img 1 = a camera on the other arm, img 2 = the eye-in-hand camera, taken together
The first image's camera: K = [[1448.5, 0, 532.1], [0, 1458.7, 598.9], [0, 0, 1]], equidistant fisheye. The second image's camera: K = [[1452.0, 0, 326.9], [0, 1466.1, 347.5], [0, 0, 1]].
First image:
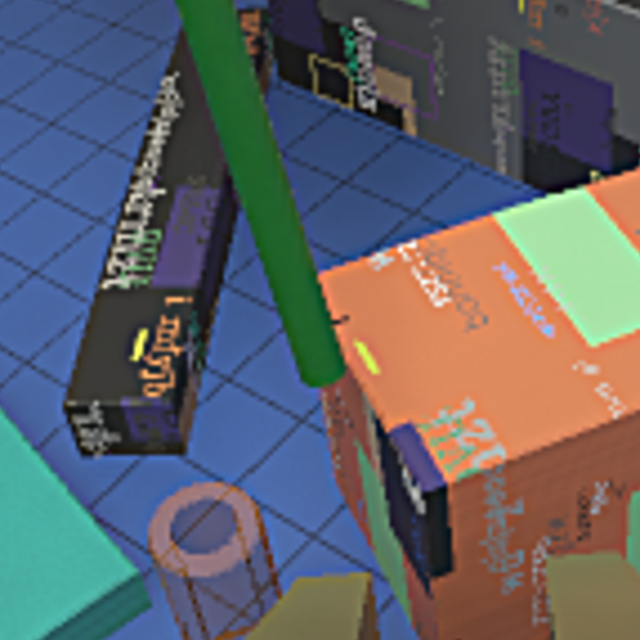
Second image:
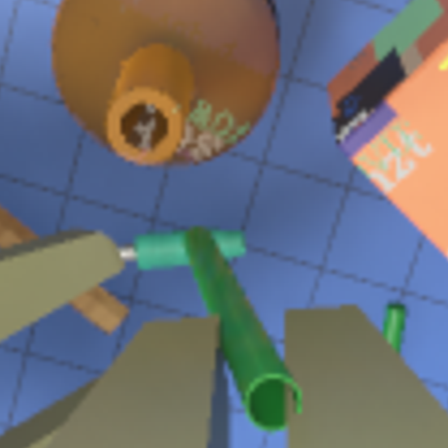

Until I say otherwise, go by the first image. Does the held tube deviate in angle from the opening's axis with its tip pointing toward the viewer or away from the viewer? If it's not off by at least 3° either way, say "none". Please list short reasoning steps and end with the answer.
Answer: If it were straight, the held tube would be seen about 45° from end-on
It's seen about 56° from end-on
Its rear end leans 56 - 45 = 11° away from the viewer, so its tip points toward the viewer
So: Toward
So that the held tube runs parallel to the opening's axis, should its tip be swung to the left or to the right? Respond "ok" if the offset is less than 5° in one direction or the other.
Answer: Left
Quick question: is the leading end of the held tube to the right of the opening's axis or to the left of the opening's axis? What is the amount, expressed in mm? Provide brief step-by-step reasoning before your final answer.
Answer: Tip at (323, 372), opening at (203, 526)
Gap along the axis ≈ 17.4 mm
Pushed straight in, it lands at (344, 490)
Its miss has a component of 145.6 px to the right
Scale that way ≈ 9.75 px/mm
Offset = 145.6 / 9.75 = 14.9 mm
So: Right, 14.9 mm
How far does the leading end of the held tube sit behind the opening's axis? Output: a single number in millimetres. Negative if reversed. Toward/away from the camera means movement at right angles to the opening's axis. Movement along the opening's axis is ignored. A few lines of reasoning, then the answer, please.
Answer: The first image: tip at (323, 372), opening at (203, 526)
The second image: tip at (198, 241), opening at (144, 126)
Let g be the gap along the axis, d the offset away from the first image's camera, and s the offset to the right in the first image
s ≈ 14.9 mm
In the first image it looks 10.3 mm out along the axis: 0.64 g + 0.77 d - 0.06 s = 10.3
In the second image it looks 13.2 mm out along the axis: 0.27 g - 0.78 d + 0.57 s = 13.2
Solving: g = 17.5 mm, d = 0.0 mm
So: 0.0
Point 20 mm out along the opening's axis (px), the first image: (163, 392)
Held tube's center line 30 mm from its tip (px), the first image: (231, 86)
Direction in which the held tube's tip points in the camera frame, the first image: [0.17, 0.69, 0.70]
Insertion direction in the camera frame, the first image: [0.01, 0.57, 0.82]
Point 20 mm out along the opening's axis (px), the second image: (133, 163)
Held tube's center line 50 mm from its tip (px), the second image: (224, 298)
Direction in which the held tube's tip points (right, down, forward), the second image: [-0.14, -0.19, 0.97]
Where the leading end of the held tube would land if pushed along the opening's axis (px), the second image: (203, 204)
